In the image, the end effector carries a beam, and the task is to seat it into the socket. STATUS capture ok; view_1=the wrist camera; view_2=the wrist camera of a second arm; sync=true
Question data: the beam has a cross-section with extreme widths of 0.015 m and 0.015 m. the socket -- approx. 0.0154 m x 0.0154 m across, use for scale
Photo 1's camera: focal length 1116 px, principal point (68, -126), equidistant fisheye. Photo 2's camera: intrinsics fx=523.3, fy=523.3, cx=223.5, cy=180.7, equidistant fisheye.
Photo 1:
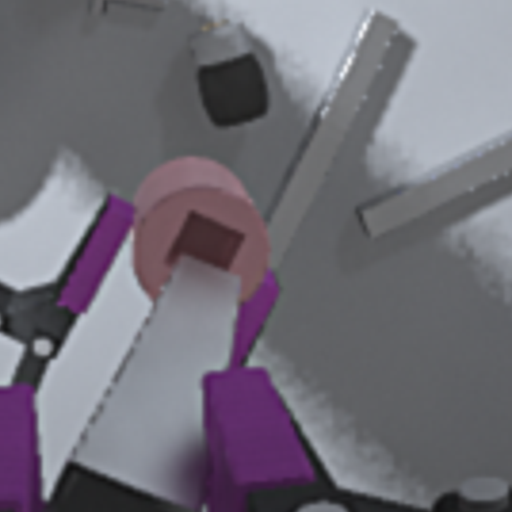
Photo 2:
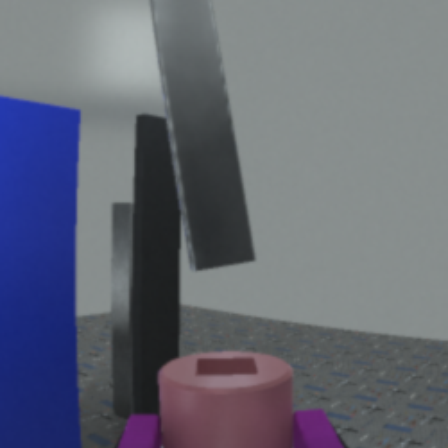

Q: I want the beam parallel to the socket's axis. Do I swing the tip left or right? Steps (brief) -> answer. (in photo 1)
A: Tip at (198, 296)
50 mm back along its center line: (180, 348)
If it were straight, that would be at (214, 366)
The difference has a component of 33.9 px left
At about 5.65 px/mm, that's 33.9 / 5.65 = 6.0 mm
Its rear end leans asin(6.0 / 50) = 7° that way, so its tip points right
Answer: Left
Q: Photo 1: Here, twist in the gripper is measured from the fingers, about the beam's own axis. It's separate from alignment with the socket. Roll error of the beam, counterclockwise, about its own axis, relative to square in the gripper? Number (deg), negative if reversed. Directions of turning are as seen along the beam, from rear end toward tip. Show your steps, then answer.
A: Across its tip, its midline runs from (167, 283) to (230, 308)
Square in the fingers, that would run from (164, 297) to (232, 293)
So it's rolled about 26° clockwise
Answer: -26
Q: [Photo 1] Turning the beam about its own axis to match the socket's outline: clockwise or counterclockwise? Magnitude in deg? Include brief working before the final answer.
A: Across its tip, its midline runs from (167, 283) to (230, 308)
Matched to the socket, that would run from (168, 281) to (228, 310)
So it's rolled about 5° counterclockwise
Answer: Clockwise, 5°
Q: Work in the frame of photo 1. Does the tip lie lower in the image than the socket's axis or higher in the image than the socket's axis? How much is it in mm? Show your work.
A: Tip at (198, 296), socket at (204, 249)
Gap along the axis ≈ 27.4 mm
Pushed straight in, it lands at (192, 267)
Its miss has a component of 17.8 px down in the image
Scale that way ≈ 3.92 px/mm
Offset = 17.8 / 3.92 = 4.5 mm
Answer: Lower, 4.5 mm
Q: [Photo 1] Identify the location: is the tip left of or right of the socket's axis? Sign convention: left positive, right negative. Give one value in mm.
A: +2.9
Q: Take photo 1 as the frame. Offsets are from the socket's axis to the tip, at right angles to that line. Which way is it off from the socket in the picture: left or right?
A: Left
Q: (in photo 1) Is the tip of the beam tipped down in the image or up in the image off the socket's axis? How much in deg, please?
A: Down, 4°
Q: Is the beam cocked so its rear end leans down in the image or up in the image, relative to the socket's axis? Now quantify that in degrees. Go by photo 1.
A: Up, 4°
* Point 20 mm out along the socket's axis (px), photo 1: (209, 268)
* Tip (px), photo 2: (221, 263)
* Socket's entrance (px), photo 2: (226, 366)
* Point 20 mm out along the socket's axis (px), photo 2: (224, 290)
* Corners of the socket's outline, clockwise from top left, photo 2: (197, 358), (253, 357), (258, 373), (195, 375)
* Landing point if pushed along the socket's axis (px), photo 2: (224, 372)
